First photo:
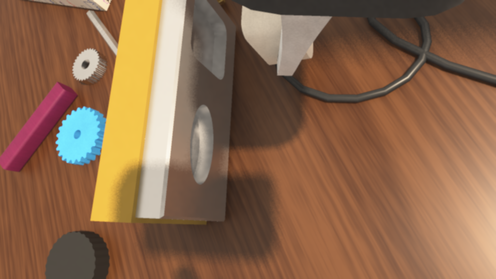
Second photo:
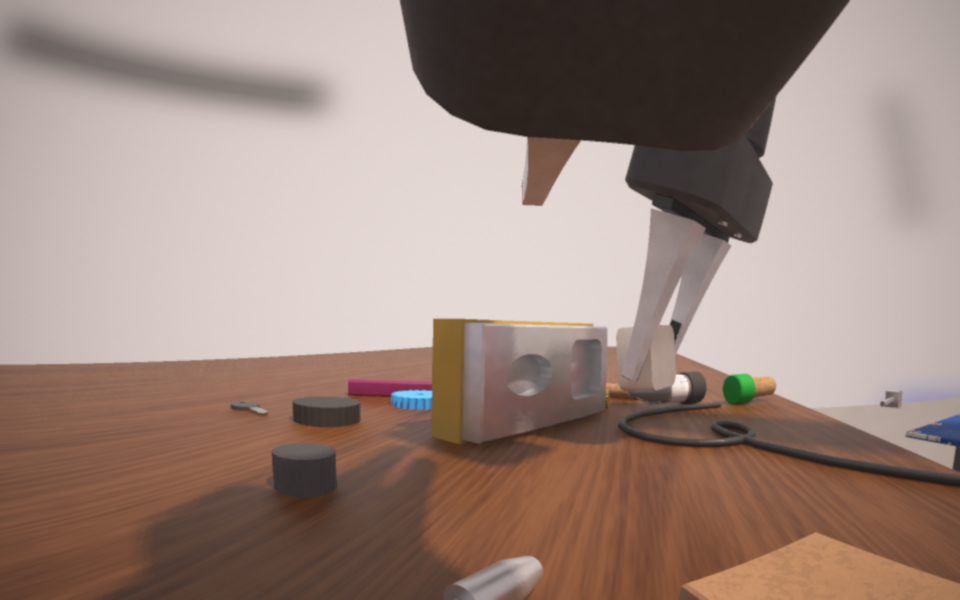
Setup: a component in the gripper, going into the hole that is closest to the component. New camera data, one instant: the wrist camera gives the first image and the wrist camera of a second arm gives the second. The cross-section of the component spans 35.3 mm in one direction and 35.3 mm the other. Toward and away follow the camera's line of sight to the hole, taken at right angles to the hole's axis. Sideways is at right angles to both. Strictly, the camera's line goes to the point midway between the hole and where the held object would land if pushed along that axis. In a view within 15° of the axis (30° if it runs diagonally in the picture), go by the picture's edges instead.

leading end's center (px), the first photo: [260, 19]
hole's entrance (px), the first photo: [210, 38]
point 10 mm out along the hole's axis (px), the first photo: [227, 35]
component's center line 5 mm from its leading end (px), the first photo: [269, 17]
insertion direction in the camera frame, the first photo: [-0.93, 0.06, 0.37]
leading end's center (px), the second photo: [631, 358]
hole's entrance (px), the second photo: [587, 368]
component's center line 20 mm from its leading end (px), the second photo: [662, 356]
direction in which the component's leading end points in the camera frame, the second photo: [-0.70, 0.11, 0.70]
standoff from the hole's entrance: 30.4 mm
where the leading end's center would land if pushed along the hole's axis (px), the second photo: [587, 356]
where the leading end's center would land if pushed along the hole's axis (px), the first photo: [203, 30]
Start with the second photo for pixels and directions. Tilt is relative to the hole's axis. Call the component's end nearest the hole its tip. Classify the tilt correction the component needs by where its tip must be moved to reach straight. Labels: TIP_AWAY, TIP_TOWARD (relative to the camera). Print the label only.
TIP_TOWARD
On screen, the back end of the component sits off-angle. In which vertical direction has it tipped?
Up
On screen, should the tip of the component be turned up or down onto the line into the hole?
up
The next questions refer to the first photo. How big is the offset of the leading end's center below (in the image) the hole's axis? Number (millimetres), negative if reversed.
-4.3
